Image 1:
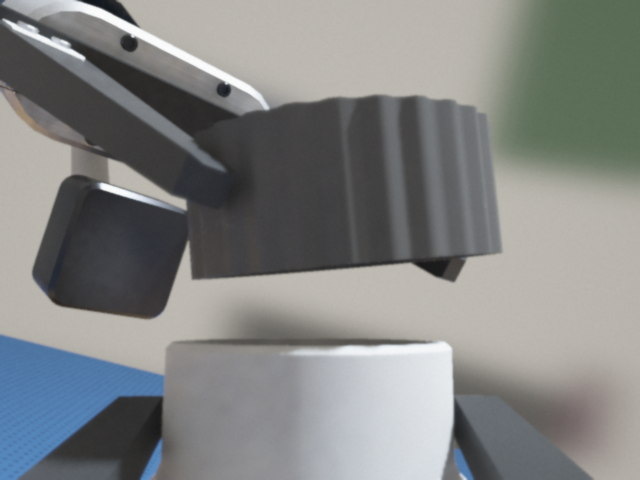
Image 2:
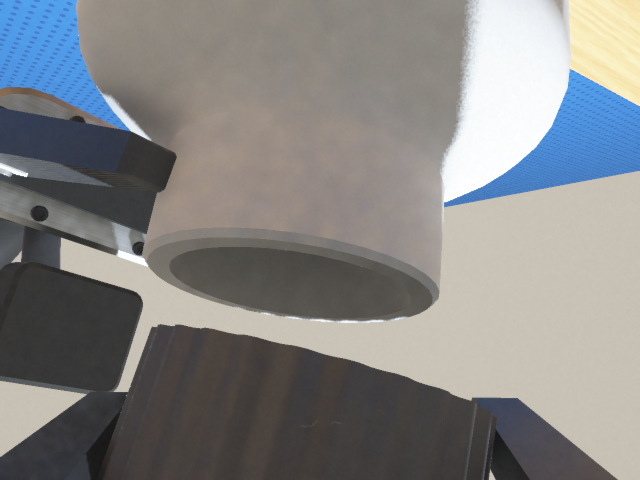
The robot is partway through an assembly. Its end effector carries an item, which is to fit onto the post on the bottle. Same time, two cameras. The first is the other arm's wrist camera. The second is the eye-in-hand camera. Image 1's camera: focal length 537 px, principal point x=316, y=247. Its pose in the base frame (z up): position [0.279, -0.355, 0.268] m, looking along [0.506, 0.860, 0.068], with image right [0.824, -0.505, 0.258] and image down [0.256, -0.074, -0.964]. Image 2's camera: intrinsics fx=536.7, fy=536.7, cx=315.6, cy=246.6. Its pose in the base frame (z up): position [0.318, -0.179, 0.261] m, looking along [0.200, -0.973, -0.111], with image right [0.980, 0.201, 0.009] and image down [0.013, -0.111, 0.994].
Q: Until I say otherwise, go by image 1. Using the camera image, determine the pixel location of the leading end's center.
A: x=345, y=267
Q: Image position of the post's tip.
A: x=308, y=341
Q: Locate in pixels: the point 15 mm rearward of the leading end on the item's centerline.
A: x=338, y=189
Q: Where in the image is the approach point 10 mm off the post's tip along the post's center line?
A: x=309, y=286
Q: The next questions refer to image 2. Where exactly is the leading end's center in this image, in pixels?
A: x=319, y=377
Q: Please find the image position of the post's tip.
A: x=290, y=289
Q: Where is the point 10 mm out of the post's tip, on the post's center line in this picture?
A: x=281, y=346
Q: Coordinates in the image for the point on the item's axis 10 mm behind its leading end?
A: x=304, y=438
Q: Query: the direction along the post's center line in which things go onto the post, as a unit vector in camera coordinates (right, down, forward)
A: [0.13, -0.93, 0.33]
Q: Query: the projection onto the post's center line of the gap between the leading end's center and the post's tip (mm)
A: 13.9
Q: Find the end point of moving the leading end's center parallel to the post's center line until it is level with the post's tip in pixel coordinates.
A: x=328, y=298
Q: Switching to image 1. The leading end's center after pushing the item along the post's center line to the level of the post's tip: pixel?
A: x=345, y=341
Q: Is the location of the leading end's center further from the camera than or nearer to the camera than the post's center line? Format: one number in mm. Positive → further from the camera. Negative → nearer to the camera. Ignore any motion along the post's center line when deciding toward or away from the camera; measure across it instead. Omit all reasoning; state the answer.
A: 3.0
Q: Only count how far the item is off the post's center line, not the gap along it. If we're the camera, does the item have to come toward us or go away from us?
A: toward us
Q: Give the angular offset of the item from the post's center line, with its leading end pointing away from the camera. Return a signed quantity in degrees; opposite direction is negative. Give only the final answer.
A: 5.0
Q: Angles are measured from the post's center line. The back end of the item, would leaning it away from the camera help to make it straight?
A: Yes
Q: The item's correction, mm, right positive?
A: -6.8 mm
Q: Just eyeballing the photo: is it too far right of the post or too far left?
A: It's too far right.
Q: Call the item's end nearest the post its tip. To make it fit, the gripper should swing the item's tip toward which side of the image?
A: Left
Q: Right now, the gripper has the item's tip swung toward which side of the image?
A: Right
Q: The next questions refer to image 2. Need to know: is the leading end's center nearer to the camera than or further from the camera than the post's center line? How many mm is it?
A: 2.5 mm further
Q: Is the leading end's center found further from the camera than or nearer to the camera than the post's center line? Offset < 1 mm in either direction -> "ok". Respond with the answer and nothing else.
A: Further
